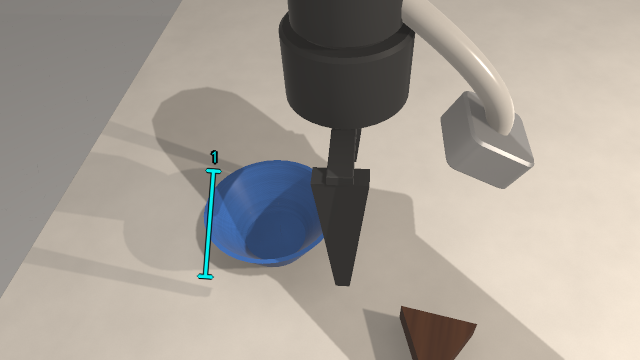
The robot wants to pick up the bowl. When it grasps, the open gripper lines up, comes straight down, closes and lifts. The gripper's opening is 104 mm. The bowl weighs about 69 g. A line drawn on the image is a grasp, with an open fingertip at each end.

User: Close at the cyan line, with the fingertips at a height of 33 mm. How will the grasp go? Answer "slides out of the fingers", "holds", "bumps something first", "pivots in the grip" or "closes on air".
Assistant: slides out of the fingers
